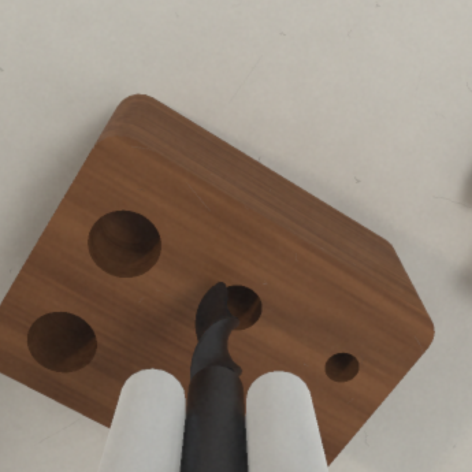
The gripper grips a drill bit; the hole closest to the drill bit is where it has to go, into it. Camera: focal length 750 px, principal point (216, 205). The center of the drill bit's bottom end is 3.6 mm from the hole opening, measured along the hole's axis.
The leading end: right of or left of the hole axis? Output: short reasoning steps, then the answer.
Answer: Leading end at (217, 300), hole at (236, 308)
Gap along the axis ≈ 3.6 mm
Pushed straight in, it lands at (218, 292)
Its miss has a component of 18.4 px left
Scale that way ≈ 4.76 px/mm
Offset = 18.4 / 4.76 = 3.9 mm
=> Left
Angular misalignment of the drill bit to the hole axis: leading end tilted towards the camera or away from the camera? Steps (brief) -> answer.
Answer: Leading end at (217, 300)
50 mm back along its center line: (215, 422)
If it were straight, that would be at (215, 466)
The difference has a component of 41.3 px towards the camera
At about 5.84 px/mm, that's 41.3 / 5.84 = 7.1 mm
Its back end leans asin(7.1 / 50) = 8° that way, so its leading end points away from the camera
=> Away
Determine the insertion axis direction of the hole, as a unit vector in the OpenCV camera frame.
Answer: [0.01, -0.35, 0.94]
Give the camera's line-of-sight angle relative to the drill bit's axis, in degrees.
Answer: 20°
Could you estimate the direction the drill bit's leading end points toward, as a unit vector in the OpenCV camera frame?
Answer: [0.01, -0.22, 0.98]
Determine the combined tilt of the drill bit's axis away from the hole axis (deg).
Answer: 8°
